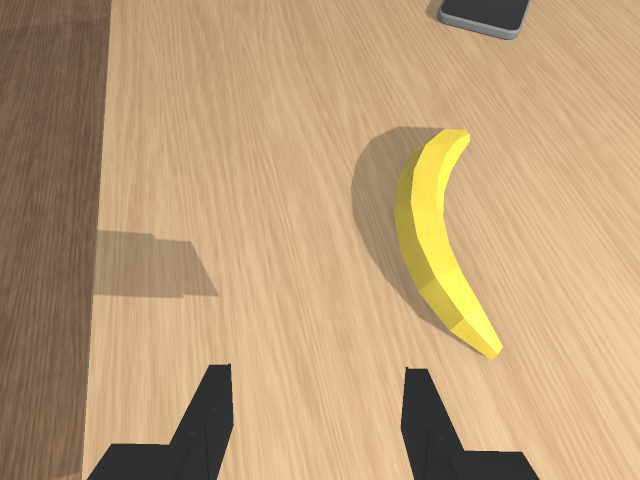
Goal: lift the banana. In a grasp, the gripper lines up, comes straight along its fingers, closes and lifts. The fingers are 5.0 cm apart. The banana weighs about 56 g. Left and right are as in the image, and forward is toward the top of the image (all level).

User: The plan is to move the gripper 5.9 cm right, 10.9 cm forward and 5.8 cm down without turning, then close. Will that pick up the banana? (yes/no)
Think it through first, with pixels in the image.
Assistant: Open fingertips: [378, 205] and [466, 207]
Their height above the table: 1.2 cm
Way in: clear.
The fingers overlap it by 2.7 cm from their tips.
Width at the pads: 2.8 cm
Once gripped, the pads press on it about 5° from head-on.
Weight: about 56 g
Center of mass: [433, 216]
The pads can hold that.
Answer: yes

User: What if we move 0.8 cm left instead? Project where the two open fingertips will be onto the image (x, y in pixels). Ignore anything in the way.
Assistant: [204, 394] and [374, 398]

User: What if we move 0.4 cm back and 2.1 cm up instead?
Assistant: [214, 397] and [421, 402]

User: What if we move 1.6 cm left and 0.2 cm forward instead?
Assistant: [177, 386] and [346, 390]

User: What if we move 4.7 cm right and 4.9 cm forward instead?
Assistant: [379, 248] and [518, 251]
